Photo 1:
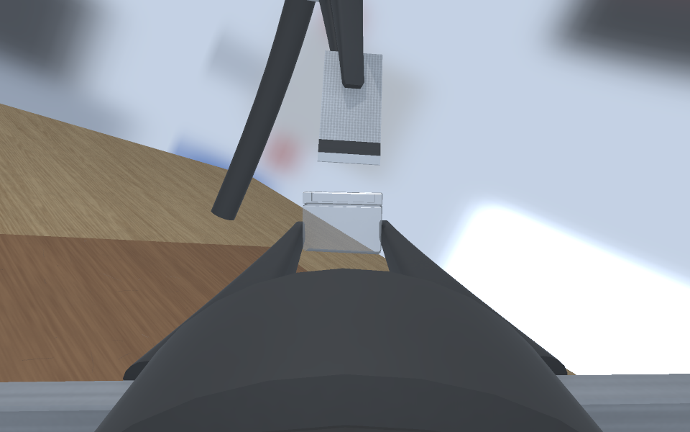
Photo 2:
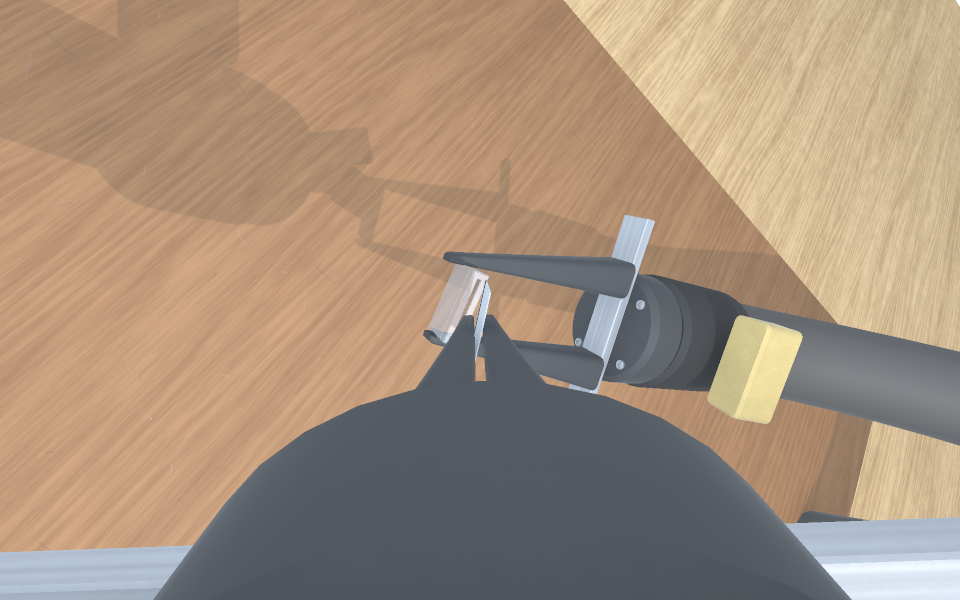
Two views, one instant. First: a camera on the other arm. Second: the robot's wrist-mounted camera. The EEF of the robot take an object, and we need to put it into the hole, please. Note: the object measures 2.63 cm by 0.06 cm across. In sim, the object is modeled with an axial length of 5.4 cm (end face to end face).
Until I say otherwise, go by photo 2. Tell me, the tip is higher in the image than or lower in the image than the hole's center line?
Higher

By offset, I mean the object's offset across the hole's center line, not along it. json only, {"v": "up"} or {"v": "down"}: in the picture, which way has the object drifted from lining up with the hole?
{"v": "up"}

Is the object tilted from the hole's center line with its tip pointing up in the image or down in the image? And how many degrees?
Down, 7°

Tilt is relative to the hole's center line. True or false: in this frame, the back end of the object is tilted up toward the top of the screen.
True

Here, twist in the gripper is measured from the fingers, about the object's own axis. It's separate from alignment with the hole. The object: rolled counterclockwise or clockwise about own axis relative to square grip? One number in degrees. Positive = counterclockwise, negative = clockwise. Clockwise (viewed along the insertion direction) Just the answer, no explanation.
-15

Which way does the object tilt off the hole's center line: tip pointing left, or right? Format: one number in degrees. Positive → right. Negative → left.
19

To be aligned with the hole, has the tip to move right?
No

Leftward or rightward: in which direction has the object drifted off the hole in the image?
Rightward

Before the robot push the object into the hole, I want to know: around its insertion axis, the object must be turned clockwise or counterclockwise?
Clockwise

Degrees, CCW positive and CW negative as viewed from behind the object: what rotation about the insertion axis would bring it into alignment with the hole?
-11°
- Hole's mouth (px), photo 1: (342, 192)
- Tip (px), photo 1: (348, 163)
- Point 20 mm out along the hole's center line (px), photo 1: (343, 144)
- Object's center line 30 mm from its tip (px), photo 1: (351, 99)
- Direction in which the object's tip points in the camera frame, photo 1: [-0.05, 0.97, -0.24]
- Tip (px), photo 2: (478, 311)
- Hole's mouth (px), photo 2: (466, 309)
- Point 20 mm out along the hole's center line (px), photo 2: (483, 322)
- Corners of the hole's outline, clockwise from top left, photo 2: (477, 279), (480, 280), (455, 339), (451, 338)
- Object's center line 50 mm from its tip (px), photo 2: (480, 335)
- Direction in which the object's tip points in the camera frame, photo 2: [0.01, -0.12, 0.99]
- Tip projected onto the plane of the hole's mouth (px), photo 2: (468, 304)
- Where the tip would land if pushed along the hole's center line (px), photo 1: (348, 192)
